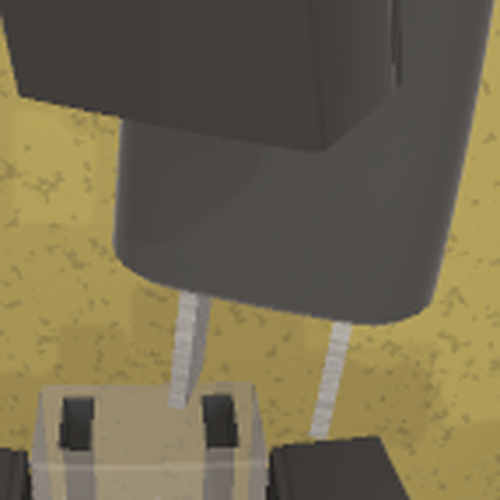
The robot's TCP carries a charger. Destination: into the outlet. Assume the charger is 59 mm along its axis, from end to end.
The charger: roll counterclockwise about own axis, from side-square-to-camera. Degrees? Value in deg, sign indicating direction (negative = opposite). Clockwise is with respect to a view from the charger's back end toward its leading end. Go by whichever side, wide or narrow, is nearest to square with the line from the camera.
-6

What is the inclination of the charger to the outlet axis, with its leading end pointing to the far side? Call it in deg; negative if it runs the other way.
2

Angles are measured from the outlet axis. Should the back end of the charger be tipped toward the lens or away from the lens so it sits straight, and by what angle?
Away from the lens, 2°

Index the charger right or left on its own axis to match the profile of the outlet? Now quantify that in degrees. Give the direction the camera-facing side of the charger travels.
right, 19 deg

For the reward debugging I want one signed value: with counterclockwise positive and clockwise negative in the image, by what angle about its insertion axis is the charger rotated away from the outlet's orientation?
-19°

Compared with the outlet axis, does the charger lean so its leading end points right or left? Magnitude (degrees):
left, 5 deg

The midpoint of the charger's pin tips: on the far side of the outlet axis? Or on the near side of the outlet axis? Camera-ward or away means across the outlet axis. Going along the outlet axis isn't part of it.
far side

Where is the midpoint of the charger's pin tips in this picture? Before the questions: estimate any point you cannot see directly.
(253, 405)

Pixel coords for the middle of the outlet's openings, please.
(148, 422)

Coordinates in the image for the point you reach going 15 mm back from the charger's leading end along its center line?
(274, 275)

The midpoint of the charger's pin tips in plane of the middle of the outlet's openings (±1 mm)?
yes

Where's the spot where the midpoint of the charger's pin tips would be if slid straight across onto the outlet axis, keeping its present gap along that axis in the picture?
(148, 415)

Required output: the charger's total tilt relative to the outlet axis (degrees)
5 deg
